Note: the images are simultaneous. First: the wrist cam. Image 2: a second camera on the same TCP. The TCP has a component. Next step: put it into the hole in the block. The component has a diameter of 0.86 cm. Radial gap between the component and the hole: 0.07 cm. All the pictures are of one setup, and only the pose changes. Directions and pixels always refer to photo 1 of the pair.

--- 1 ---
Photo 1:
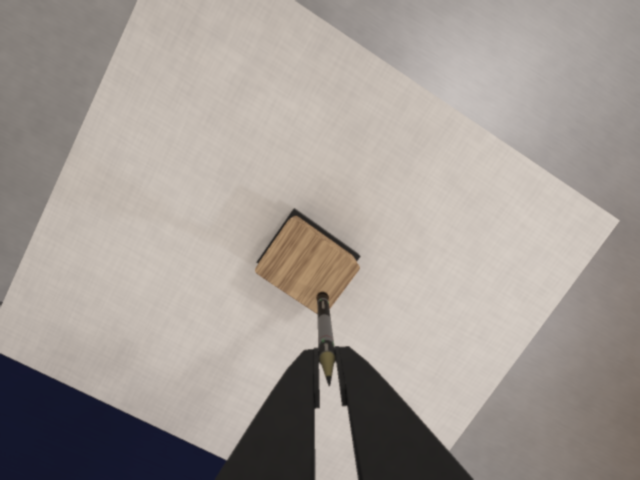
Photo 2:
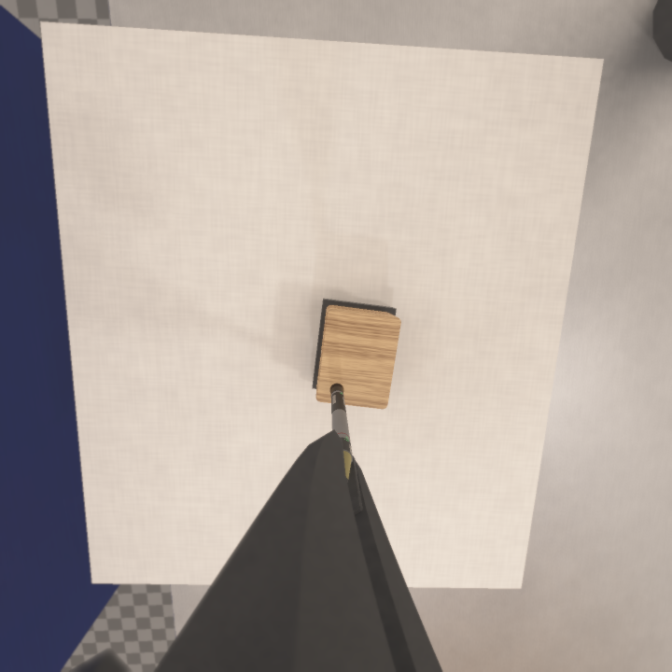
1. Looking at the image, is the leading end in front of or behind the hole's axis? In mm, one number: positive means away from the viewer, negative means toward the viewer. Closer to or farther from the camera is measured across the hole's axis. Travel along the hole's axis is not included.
0
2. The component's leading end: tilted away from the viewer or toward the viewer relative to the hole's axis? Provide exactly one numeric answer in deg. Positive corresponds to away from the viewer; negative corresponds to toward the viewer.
0
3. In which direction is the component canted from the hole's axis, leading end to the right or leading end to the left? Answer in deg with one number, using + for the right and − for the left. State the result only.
0
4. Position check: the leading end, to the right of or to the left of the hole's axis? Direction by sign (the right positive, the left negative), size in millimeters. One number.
0
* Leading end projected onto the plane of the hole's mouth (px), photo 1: [322, 297]

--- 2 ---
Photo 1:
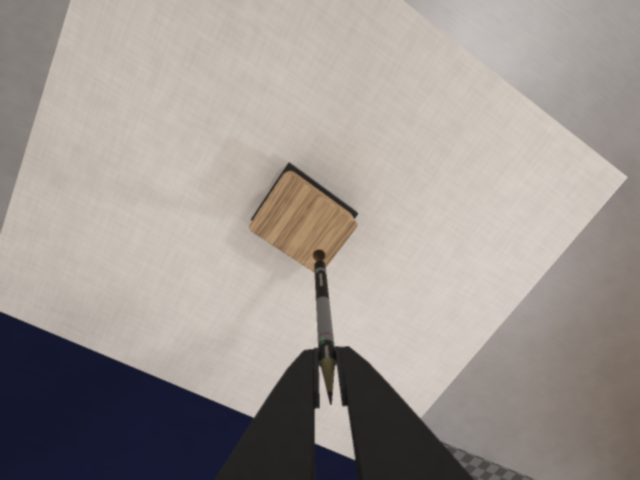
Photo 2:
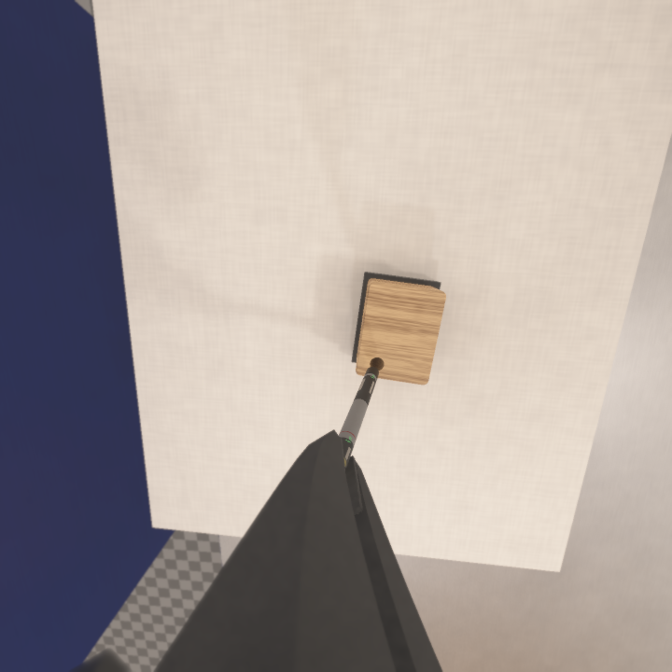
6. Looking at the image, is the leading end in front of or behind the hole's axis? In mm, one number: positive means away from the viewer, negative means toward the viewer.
3
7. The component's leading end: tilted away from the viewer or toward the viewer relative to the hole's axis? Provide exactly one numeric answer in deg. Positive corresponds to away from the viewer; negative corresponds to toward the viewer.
-13
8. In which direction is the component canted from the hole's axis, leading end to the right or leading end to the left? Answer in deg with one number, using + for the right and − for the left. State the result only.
0
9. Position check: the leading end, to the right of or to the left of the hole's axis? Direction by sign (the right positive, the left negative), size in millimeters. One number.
0
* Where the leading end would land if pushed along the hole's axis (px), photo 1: [319, 259]

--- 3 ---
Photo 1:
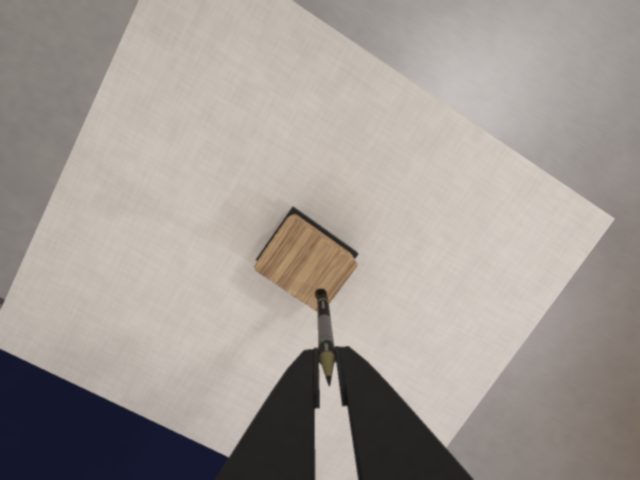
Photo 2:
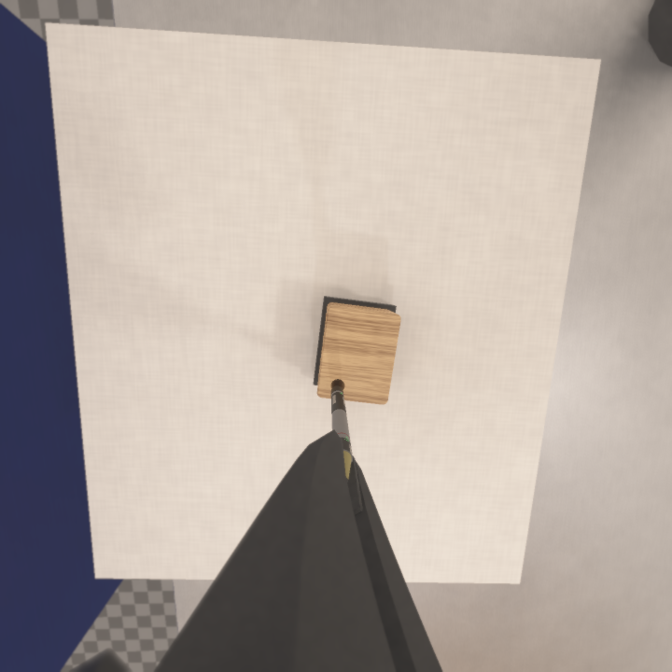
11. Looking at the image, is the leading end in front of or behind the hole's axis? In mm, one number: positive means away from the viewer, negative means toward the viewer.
2
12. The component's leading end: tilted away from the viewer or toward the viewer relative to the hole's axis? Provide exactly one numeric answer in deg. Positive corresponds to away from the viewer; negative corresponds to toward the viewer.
0
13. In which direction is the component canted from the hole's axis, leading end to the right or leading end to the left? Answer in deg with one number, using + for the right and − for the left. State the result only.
0
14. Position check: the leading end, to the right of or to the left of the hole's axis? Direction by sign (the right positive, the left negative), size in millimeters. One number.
1
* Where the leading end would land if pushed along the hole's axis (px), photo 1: [322, 296]
